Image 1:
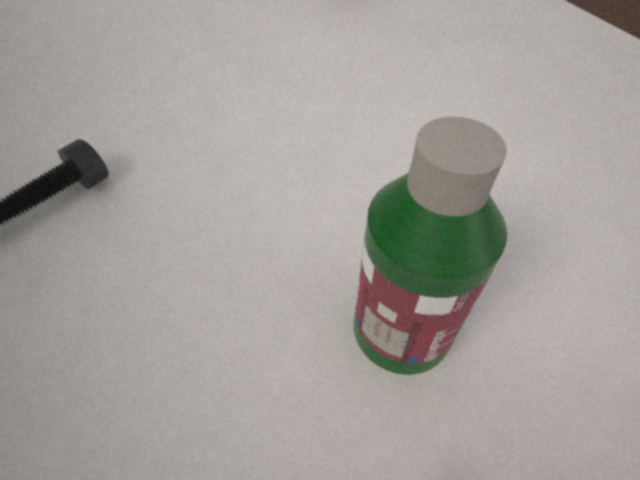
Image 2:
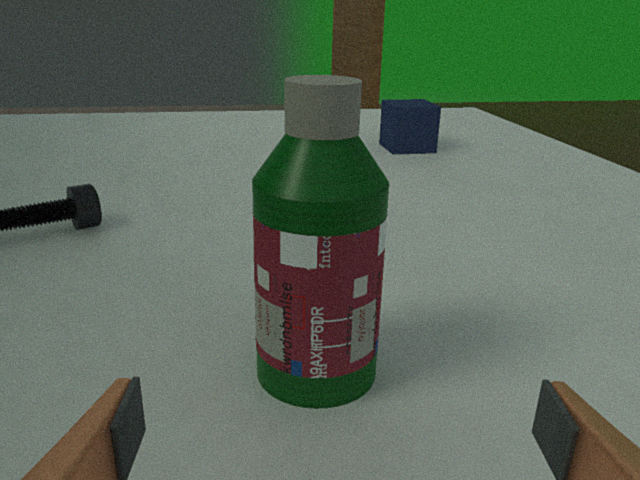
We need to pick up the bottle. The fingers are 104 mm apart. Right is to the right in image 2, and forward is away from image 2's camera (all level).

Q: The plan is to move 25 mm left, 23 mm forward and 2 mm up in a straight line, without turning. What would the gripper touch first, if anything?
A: Nothing
